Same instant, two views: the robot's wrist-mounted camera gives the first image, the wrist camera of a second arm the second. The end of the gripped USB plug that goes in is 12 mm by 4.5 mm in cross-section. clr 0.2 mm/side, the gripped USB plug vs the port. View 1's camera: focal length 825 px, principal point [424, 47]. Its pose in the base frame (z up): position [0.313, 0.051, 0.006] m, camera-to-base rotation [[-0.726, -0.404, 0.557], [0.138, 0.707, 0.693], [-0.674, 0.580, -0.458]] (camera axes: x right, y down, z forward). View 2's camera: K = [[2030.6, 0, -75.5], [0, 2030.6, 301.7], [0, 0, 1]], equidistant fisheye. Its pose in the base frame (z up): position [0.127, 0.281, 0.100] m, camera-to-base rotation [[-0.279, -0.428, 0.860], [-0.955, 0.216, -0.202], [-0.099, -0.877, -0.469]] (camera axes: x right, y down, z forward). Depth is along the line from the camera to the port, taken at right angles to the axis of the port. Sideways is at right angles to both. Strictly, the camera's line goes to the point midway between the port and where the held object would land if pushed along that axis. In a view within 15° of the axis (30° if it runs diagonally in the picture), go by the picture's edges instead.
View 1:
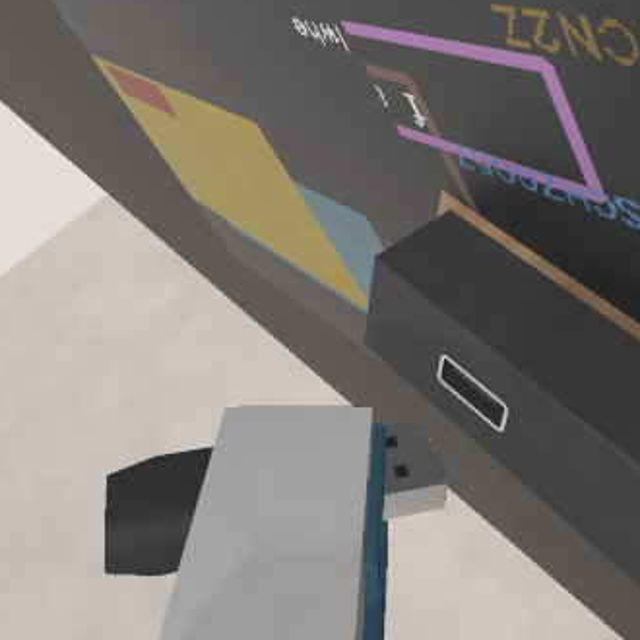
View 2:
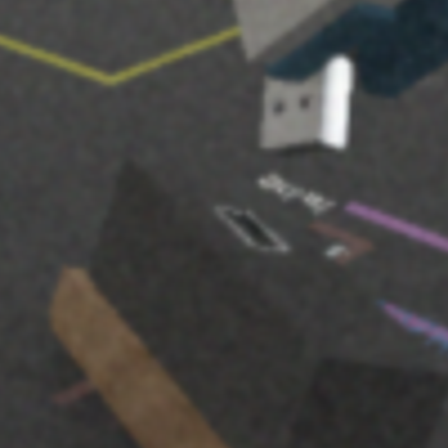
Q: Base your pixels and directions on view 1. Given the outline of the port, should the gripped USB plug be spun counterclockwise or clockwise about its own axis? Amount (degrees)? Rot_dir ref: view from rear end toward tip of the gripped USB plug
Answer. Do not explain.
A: 10 degrees clockwise
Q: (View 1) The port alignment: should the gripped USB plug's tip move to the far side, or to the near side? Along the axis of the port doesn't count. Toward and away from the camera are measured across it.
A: far side
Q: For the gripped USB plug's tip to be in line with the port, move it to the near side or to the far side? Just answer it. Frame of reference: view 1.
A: far side
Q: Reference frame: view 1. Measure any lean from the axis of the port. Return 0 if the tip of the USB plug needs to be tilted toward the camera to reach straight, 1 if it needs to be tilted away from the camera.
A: 1
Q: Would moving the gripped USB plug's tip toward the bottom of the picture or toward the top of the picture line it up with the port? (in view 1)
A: up
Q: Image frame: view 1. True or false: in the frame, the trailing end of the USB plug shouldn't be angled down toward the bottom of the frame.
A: False
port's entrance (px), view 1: [471, 392]
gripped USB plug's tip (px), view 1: [432, 462]
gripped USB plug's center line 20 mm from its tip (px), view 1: [292, 488]
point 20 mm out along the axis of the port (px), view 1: [381, 472]
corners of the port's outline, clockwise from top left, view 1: [444, 357], [505, 407], [499, 429], [440, 378]
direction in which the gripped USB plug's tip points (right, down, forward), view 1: [0.95, -0.01, 0.32]
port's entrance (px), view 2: [251, 229]
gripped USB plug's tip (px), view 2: [301, 149]
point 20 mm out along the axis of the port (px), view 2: [296, 95]
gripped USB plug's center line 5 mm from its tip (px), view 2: [304, 113]
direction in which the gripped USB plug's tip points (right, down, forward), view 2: [-0.11, 0.99, -0.13]
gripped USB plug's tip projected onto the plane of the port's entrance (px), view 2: [268, 242]
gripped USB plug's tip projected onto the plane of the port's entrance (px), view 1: [493, 406]
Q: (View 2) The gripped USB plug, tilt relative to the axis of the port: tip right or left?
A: right
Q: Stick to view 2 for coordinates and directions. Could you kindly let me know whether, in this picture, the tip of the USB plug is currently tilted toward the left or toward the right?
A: The tip is tilted toward the right.
